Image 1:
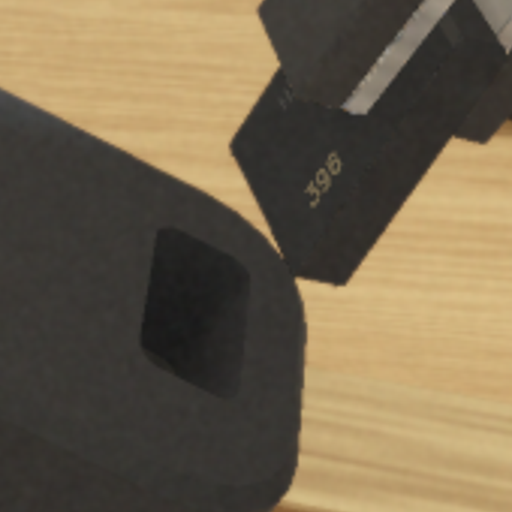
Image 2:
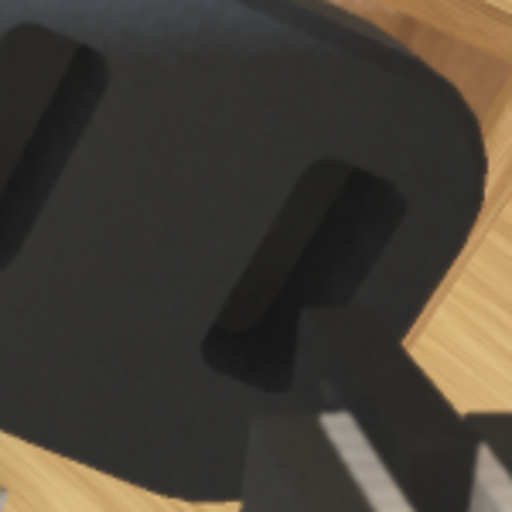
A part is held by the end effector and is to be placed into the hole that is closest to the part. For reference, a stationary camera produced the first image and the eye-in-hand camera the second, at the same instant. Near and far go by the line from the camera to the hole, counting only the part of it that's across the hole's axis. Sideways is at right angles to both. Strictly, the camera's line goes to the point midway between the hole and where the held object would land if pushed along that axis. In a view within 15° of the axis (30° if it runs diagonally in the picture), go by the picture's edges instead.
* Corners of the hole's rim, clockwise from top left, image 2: (317, 148), (418, 194), (287, 401), (190, 360)
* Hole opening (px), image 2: (302, 279)
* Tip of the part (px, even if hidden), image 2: (321, 401)
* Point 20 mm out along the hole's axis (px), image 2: (373, 376)
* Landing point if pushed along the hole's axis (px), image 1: (191, 341)

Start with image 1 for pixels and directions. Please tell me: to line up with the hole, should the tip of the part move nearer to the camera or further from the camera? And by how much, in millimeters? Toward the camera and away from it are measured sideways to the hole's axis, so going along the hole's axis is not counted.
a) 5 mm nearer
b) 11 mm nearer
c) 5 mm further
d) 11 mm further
c

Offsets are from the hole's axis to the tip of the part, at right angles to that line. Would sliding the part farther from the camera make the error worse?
No
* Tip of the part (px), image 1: (281, 219)
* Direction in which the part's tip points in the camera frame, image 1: [-0.41, 0.71, 0.57]
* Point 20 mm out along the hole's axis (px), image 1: (314, 148)
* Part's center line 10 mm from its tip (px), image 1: (342, 130)
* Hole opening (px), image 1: (196, 309)
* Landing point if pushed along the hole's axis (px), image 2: (272, 325)
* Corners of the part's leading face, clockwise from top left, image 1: (228, 152), (273, 162), (337, 288), (290, 280)

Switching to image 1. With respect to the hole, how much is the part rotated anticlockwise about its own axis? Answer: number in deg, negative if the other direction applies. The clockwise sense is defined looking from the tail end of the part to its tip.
25

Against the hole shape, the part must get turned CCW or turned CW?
CW

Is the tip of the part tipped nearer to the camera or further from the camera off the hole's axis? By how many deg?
Nearer, 1°

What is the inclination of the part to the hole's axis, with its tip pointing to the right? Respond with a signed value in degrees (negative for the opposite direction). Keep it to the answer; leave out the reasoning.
2
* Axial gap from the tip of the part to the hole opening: 15 mm

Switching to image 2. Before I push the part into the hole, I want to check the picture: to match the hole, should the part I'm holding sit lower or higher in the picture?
higher

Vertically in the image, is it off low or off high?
Low
